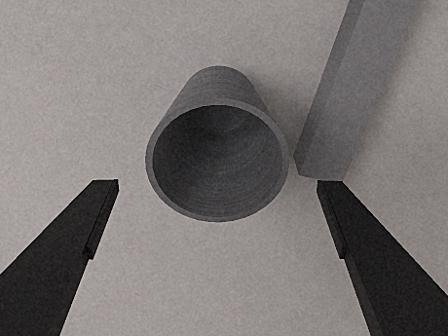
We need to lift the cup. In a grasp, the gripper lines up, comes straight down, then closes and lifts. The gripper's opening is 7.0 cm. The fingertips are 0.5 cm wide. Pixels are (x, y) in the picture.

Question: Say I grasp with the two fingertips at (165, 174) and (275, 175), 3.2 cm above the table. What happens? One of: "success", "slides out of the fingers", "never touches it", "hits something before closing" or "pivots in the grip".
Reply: slides out of the fingers
